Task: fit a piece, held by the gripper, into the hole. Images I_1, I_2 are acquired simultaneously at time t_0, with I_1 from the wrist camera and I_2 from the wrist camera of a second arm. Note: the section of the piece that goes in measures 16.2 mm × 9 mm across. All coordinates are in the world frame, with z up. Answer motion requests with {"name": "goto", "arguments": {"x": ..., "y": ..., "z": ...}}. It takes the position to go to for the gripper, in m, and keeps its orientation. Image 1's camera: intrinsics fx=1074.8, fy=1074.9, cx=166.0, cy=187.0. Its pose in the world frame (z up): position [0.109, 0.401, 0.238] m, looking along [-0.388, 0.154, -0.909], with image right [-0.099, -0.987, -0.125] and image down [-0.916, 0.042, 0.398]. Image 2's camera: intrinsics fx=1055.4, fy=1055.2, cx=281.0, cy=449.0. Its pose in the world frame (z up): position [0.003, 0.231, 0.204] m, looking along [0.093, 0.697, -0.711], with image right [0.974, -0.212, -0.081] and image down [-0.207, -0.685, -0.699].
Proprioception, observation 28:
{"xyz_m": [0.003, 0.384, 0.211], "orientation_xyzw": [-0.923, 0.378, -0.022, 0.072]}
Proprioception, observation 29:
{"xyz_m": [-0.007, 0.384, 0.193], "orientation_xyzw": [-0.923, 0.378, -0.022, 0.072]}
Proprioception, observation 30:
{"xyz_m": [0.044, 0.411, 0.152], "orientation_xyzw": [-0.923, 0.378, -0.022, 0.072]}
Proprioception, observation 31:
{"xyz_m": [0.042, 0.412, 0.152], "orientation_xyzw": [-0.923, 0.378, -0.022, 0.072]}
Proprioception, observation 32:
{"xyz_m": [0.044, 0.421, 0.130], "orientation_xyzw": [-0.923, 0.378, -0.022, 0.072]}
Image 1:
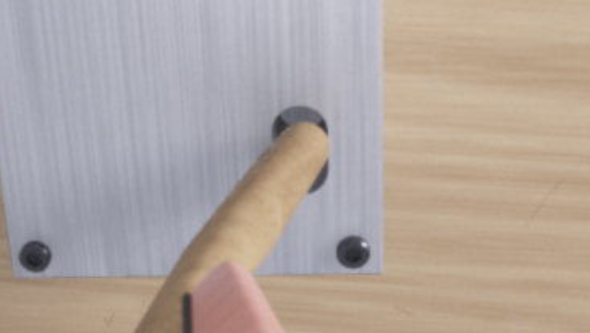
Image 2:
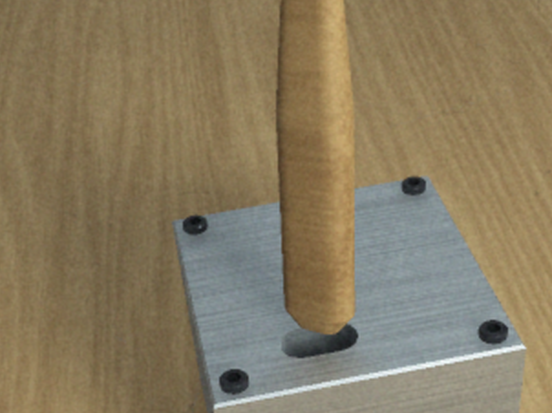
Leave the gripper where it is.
{"name": "goto", "arguments": {"x": 0.044, "y": 0.421, "z": 0.130}}
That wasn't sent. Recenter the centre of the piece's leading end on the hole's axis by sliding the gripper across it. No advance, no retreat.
{"name": "goto", "arguments": {"x": 0.043, "y": 0.420, "z": 0.130}}
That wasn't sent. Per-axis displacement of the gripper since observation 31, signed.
[0.002, 0.009, -0.022]
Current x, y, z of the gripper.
[0.044, 0.421, 0.130]
